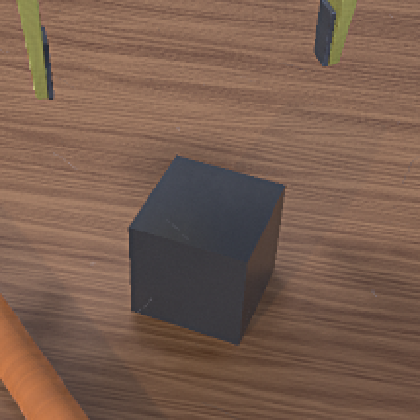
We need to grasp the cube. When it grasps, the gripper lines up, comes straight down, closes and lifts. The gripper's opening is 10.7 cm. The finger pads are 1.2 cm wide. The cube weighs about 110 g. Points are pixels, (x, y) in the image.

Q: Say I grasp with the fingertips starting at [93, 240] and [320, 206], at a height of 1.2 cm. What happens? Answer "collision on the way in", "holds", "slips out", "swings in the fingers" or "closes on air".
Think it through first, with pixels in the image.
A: Way in: clear.
The fingers overlap it by 3.7 cm from their tips.
They meet a corner or a slope.
That's too steep for friction to hold.
Answer: slips out
